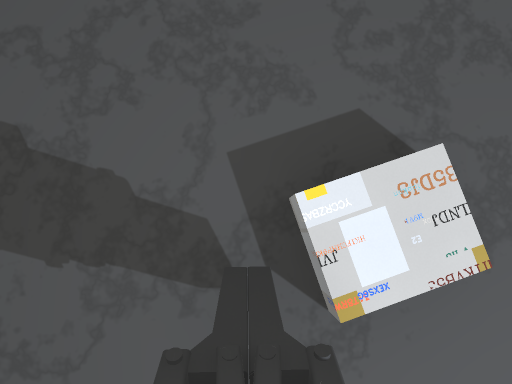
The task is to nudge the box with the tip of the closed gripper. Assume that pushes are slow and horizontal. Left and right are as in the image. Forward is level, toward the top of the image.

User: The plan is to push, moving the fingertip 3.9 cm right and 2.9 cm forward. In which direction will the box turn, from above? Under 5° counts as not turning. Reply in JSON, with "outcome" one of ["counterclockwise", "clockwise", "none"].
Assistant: {"outcome": "clockwise"}

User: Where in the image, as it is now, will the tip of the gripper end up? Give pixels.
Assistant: (342, 215)

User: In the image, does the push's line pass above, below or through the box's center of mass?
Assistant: Above it

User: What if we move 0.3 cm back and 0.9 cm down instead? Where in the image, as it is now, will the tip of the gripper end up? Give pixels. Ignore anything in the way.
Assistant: (247, 292)

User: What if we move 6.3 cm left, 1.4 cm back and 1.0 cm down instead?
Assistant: (97, 318)

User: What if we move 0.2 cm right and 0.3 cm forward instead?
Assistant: (252, 281)
